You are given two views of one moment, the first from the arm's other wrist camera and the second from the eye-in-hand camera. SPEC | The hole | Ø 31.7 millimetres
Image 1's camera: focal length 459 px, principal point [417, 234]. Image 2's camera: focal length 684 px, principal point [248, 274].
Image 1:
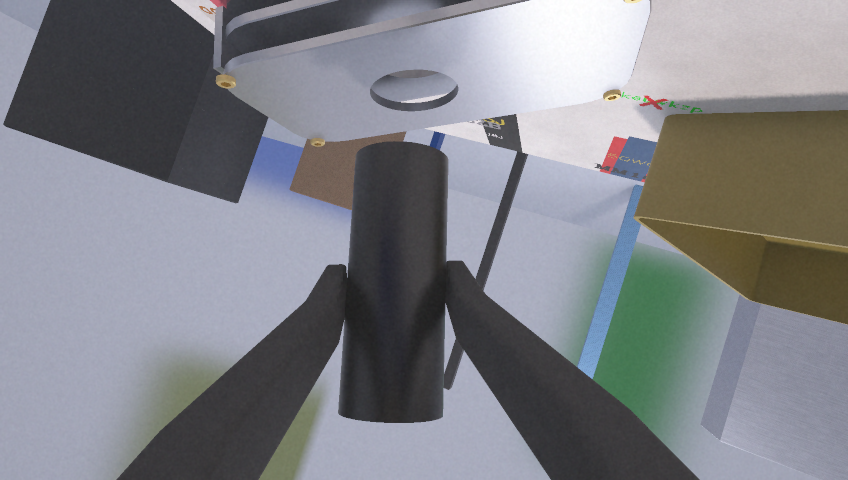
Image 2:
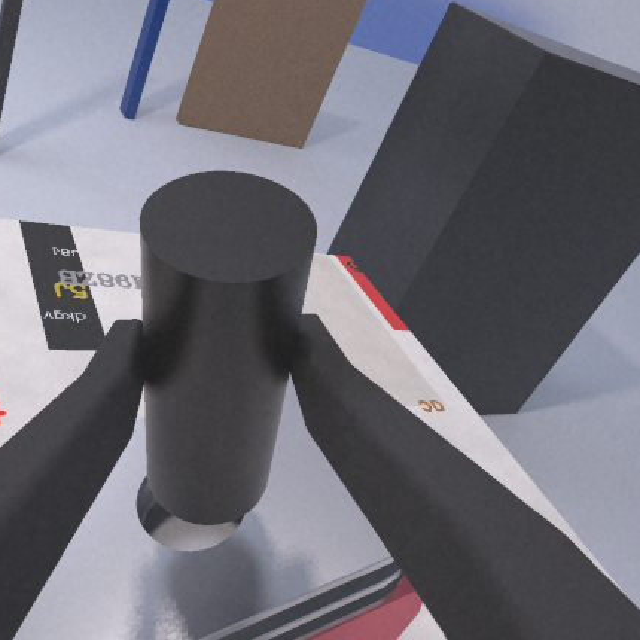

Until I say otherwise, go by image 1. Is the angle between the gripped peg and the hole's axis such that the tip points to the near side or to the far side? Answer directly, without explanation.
far side
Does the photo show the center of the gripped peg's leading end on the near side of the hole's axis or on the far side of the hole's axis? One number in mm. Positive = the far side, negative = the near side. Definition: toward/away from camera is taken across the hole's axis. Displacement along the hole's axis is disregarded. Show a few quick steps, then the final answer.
Image 1: tip at [402, 160], hole at [414, 92]
Image 2: tip at [208, 467], hole at [192, 498]
Let g be the gap along the axis, d the offset away from image 1's camera, and s the offset to the right in image 1
s ≈ -4.9 mm
In image 1 it looks 21.1 mm out along the axis: 0.89 g + 0.45 d + 0.01 s = 21.1
In image 2 it looks 6.8 mm out along the axis: 0.53 g + 0.85 d + 0.03 s = 6.8
Solving: g = 28.7 mm, d = -9.7 mm
So: -9.7
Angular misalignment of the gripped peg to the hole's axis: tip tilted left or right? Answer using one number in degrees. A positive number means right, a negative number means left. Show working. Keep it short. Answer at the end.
Tip at [402, 160]
50 mm back along its center line: [395, 315]
If it were straight, that would be at [407, 315]
The difference has a component of 11.7 px left
At about 3.27 px/mm, that's 11.7 / 3.27 = 3.6 mm
Its rear end leans asin(3.6 / 50) = 4° that way, so its tip points right
So: 4
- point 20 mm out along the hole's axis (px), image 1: [416, 145]
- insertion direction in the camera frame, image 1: [-0.04, -0.99, 0.16]
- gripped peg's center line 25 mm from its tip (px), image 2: [213, 407]
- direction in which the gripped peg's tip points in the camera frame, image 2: [-0.09, 0.73, 0.68]
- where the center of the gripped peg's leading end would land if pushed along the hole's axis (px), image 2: [211, 527]
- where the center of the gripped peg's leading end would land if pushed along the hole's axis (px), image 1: [399, 79]
